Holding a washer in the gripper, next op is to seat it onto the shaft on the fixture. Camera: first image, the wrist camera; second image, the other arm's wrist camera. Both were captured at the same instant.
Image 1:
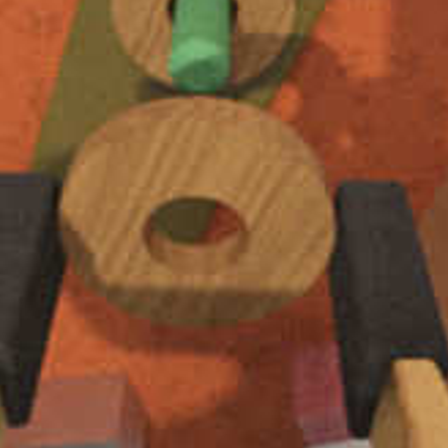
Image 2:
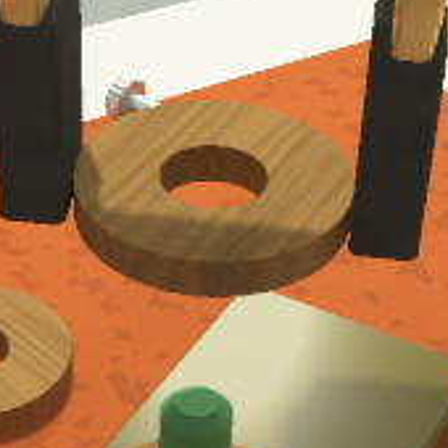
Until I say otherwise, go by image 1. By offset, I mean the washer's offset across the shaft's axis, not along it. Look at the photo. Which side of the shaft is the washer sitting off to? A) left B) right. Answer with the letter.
B
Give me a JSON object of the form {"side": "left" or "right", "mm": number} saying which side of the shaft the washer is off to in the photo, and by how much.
{"side": "right", "mm": 1.1}
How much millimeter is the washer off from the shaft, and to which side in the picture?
1.1 mm to the right
